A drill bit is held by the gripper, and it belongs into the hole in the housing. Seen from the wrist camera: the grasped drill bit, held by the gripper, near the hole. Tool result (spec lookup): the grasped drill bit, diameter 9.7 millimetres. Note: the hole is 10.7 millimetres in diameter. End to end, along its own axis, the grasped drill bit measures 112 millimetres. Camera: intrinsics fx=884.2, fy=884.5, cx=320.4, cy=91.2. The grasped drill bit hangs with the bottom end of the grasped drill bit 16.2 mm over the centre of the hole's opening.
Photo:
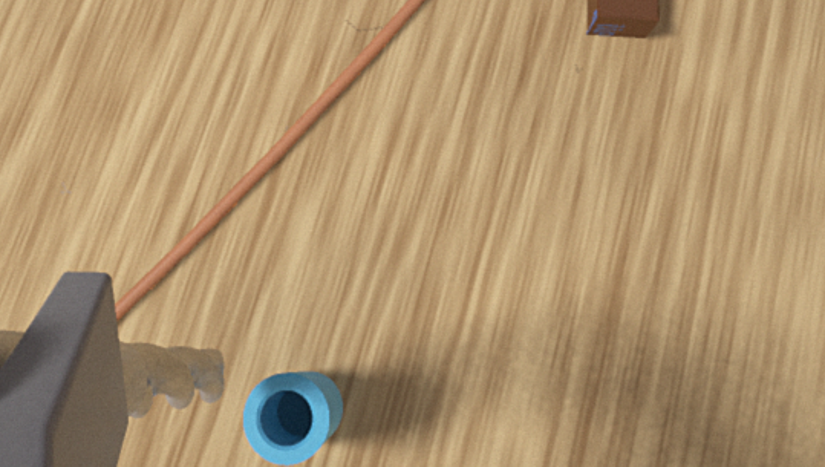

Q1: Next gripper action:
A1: Shift the drill bit 12 mm right and 8 mm down in the image. Then push it straight in.
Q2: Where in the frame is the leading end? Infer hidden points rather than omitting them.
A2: [211, 375]
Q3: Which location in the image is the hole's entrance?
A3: [286, 418]
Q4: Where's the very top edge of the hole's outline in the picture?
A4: [286, 390]
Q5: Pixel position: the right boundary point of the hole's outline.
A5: [312, 418]
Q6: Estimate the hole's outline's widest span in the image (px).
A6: 57 px
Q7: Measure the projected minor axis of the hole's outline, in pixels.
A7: 52 px
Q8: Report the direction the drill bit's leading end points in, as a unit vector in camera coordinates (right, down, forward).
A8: [0.08, 0.29, 0.95]
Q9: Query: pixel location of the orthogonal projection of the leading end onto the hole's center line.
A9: [275, 423]
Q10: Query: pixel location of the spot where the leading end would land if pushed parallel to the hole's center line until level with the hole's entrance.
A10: [227, 374]
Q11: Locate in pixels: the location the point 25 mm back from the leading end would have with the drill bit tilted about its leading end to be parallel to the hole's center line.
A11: [180, 377]
